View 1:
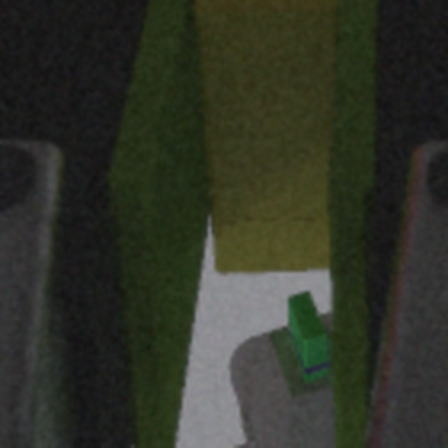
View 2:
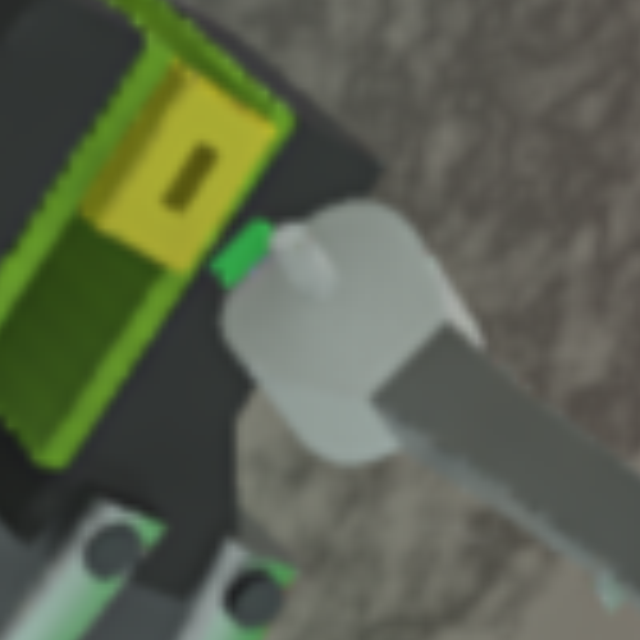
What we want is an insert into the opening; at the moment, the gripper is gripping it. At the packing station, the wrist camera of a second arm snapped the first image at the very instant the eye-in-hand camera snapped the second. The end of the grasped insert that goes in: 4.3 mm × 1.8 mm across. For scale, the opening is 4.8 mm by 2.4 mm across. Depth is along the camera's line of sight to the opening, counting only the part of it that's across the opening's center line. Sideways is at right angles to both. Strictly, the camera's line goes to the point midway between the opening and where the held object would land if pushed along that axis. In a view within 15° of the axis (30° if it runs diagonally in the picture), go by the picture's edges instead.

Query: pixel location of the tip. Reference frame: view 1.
(306,314)
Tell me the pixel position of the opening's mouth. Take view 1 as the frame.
(281,210)
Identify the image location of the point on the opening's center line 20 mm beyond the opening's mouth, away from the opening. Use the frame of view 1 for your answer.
(289,389)
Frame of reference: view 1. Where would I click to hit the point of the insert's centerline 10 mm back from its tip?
(310,401)
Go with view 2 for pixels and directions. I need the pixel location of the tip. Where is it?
(240,249)
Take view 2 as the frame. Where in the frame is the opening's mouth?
(190,178)
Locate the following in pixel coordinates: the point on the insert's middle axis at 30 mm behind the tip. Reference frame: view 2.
(538,467)
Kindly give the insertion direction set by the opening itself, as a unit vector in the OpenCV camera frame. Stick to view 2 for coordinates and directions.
[-0.67, -0.40, 0.63]
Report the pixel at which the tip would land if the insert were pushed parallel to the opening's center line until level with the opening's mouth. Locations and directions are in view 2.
(160,190)
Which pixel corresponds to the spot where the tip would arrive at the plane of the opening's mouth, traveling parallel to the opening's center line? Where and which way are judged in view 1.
(303,227)
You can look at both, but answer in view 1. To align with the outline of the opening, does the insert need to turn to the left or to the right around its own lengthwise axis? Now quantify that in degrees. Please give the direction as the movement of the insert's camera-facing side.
Left, 19°
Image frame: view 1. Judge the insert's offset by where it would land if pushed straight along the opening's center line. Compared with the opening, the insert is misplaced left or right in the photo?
Right
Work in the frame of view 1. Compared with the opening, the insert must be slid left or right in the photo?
Left
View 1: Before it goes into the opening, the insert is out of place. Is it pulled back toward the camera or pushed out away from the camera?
Pulled back
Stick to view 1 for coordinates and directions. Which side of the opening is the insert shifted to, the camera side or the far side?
The camera side, 1.7 mm.
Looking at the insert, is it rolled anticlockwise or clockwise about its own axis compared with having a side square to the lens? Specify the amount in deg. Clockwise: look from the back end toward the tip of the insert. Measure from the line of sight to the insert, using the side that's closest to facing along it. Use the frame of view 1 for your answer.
Clockwise, 17°
